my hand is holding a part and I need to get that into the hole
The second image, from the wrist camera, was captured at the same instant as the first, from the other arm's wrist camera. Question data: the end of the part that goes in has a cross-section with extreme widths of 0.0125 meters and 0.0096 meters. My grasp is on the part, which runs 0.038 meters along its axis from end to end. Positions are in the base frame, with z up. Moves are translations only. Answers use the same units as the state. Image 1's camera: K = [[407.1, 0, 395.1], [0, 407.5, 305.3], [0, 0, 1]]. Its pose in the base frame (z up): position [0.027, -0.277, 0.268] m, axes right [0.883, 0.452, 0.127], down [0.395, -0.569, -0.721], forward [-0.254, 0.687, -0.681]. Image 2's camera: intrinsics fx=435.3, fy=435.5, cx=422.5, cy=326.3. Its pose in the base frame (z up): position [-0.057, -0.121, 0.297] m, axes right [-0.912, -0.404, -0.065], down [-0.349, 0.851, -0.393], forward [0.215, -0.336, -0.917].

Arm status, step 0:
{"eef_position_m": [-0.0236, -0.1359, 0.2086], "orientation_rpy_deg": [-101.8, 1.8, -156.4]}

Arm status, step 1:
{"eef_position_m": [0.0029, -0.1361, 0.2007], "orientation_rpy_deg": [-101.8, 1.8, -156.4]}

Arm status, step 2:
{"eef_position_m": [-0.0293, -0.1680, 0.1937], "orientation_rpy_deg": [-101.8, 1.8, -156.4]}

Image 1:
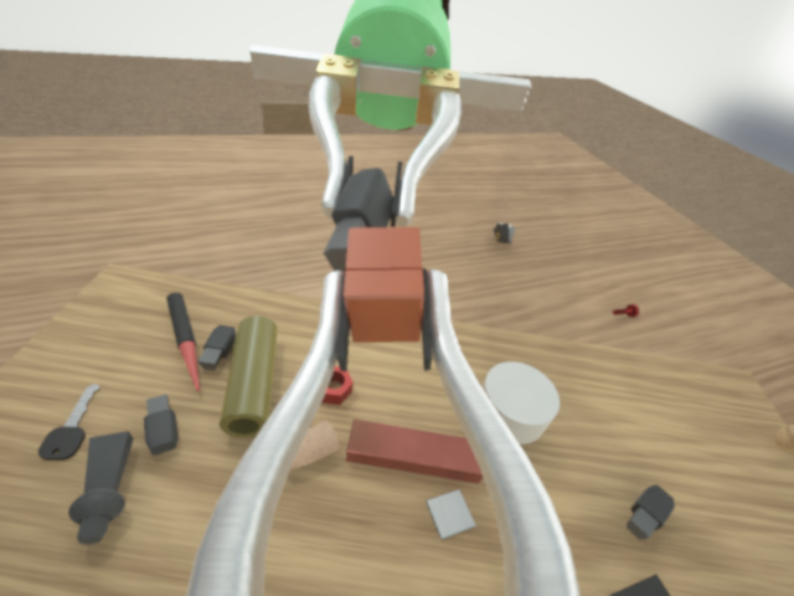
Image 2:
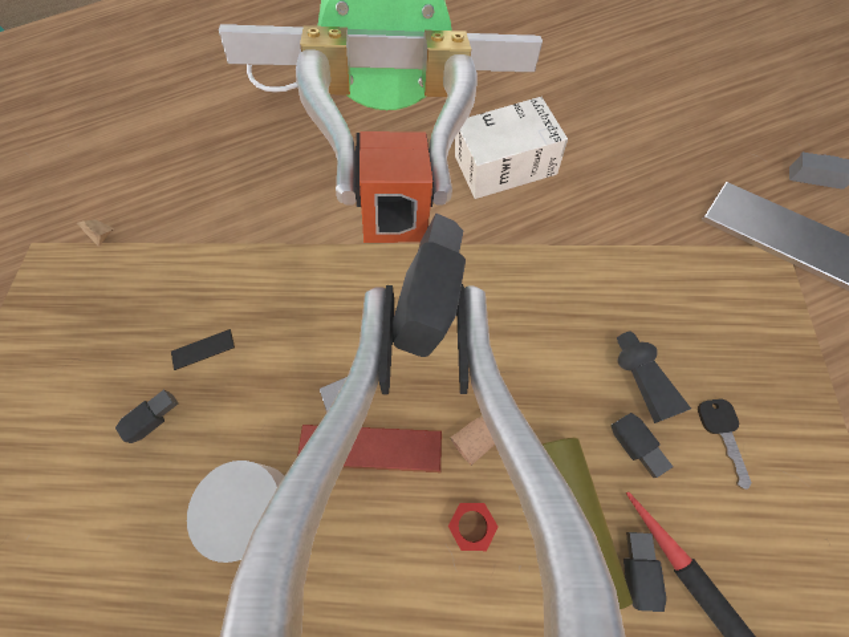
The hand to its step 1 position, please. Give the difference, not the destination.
[0.0322, 0.0319, 0.0070]
